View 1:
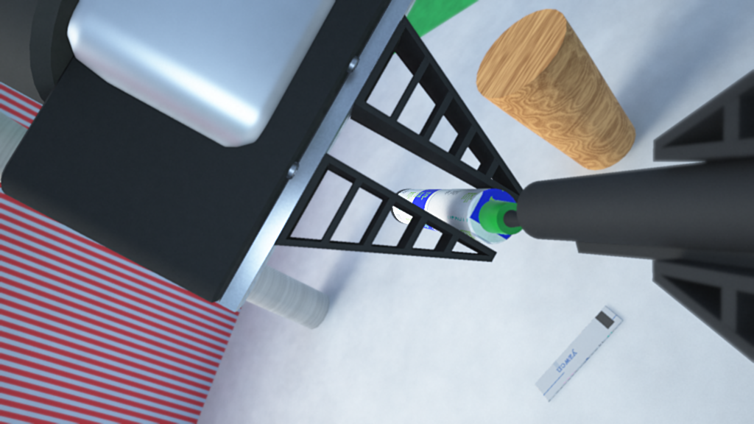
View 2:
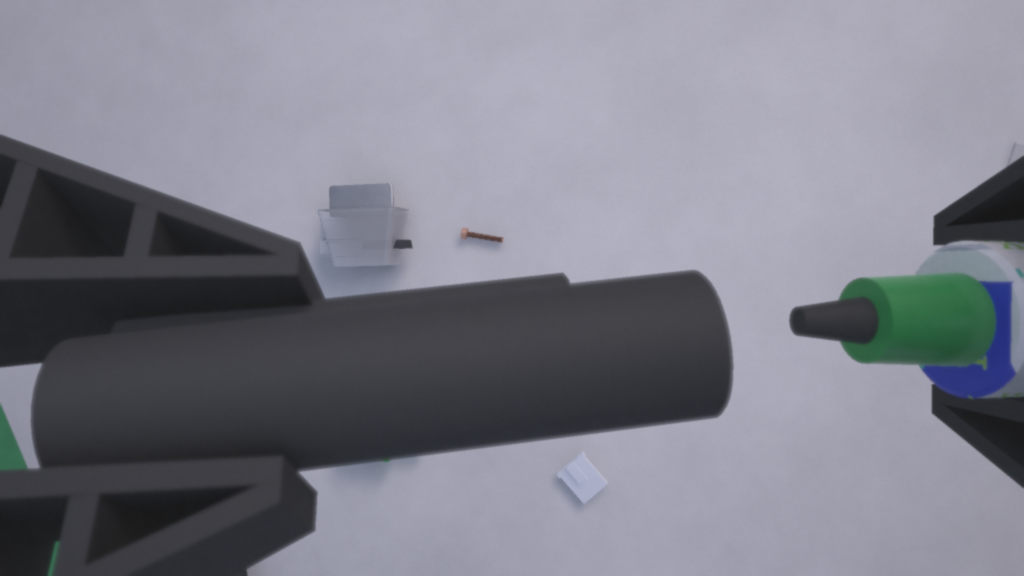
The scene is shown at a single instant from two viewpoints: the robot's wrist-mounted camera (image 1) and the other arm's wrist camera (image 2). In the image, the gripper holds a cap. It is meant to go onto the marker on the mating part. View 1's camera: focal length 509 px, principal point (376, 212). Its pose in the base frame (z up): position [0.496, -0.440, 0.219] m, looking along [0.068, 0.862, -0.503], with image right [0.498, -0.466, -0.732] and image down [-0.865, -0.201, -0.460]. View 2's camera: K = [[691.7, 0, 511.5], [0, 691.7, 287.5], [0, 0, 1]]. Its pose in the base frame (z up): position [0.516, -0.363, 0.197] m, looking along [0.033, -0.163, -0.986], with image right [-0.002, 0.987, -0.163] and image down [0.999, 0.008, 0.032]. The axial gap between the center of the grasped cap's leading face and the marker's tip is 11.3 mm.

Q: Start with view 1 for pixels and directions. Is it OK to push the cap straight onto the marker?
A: No. Tilt the cap's tail end 4° toward the bottom of the picture and 7° nearer to the camera, pivoting on its leading end. Shift the cap 3 mm toward the bottom of the picture and 2 mm further from the camera. Then guide it straight on.

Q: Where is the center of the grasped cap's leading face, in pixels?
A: (540, 210)

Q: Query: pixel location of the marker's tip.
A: (524, 220)

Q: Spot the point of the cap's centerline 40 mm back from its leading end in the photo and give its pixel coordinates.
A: (700, 205)

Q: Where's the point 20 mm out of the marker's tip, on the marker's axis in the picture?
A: (569, 225)

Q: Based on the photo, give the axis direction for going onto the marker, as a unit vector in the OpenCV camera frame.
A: [-0.21, -0.04, 0.98]

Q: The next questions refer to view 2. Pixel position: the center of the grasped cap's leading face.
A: (704, 343)

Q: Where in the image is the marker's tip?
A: (797, 321)

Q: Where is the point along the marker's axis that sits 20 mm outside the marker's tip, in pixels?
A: (602, 323)

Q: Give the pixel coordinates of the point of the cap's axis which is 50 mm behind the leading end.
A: (141, 410)

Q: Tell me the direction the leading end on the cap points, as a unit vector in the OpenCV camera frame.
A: [0.99, -0.11, 0.08]

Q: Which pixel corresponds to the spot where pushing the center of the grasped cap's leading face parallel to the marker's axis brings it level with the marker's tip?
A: (816, 341)

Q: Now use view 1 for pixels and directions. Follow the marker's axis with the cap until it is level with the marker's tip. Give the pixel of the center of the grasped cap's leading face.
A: (517, 208)
